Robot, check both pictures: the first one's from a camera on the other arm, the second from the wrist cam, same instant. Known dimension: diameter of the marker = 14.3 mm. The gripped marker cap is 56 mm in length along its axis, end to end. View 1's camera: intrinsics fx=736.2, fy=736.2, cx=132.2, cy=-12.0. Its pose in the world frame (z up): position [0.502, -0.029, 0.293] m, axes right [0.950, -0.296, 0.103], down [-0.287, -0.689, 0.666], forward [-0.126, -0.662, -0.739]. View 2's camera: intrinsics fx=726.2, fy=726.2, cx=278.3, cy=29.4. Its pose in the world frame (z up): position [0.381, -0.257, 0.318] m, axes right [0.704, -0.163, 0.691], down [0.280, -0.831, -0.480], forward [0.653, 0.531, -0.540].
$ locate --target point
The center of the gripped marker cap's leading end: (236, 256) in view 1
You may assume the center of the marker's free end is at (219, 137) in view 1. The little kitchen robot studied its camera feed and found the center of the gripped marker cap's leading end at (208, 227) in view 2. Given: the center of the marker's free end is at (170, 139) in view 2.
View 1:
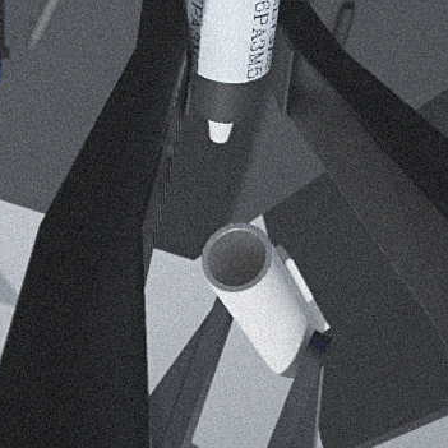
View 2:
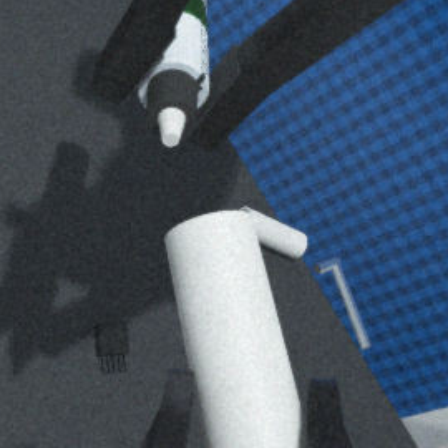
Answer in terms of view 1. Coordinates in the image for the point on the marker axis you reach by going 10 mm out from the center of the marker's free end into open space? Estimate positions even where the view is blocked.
(215, 170)
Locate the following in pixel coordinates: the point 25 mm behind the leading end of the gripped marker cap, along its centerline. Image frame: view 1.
(264, 299)
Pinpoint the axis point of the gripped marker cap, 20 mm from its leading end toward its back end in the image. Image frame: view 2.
(230, 323)
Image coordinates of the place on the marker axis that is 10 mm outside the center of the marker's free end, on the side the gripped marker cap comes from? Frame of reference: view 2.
(169, 166)
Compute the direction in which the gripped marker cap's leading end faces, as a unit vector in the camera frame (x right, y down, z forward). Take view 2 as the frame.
[-0.26, -0.83, 0.50]
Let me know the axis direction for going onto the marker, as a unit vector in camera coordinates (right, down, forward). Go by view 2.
[-0.10, -0.51, 0.86]
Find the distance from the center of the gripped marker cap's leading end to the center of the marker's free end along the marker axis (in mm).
31.8
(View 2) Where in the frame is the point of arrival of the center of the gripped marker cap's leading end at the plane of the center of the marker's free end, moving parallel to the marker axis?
(206, 133)
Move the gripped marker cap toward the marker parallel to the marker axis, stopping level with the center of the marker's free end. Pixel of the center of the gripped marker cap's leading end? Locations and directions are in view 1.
(249, 155)
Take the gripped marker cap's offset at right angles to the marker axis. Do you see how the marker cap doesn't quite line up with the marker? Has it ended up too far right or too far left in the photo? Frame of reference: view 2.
It's ended up too far right.
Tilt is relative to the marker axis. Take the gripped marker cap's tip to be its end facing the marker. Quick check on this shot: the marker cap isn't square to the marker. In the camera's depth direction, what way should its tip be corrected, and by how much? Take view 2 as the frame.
Away from the camera, 27.0°
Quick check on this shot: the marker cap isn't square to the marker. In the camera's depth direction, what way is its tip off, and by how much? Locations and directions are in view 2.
Toward the camera, 27.0°
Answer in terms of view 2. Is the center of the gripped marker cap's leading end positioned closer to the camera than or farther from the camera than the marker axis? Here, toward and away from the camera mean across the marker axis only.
Closer
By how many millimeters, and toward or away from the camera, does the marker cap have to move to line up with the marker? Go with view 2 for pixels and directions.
2.0 mm away from the camera.
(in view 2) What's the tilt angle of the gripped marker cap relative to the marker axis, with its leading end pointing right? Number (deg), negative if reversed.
-12.3
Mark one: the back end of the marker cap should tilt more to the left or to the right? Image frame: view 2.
left
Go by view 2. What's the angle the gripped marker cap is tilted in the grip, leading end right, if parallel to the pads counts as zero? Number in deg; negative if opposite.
-18.3
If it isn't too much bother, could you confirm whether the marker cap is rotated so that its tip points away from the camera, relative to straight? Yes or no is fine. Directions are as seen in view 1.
No
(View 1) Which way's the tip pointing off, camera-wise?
Toward the camera.
